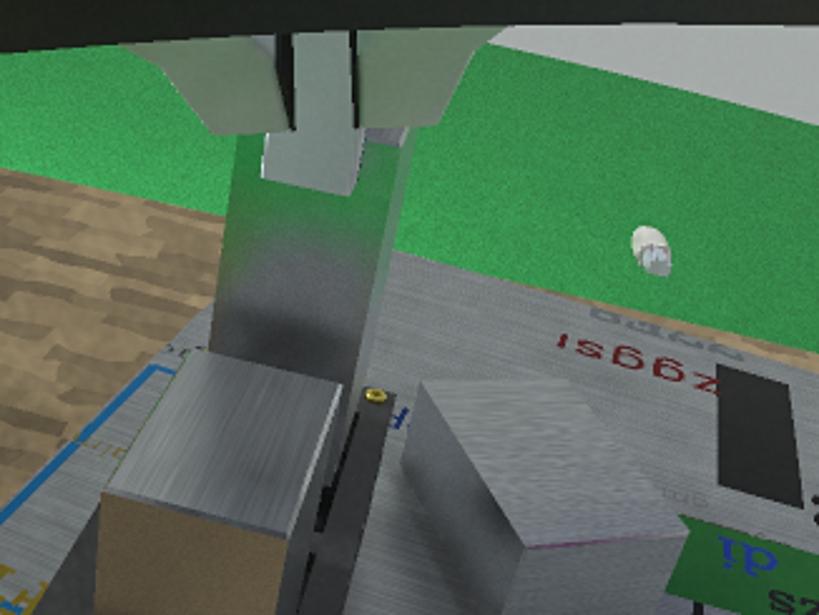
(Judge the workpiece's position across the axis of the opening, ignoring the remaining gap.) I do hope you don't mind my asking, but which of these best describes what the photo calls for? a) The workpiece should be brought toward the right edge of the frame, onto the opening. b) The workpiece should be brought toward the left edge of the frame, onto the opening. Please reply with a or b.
b
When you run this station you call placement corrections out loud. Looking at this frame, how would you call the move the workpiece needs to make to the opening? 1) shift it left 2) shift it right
1
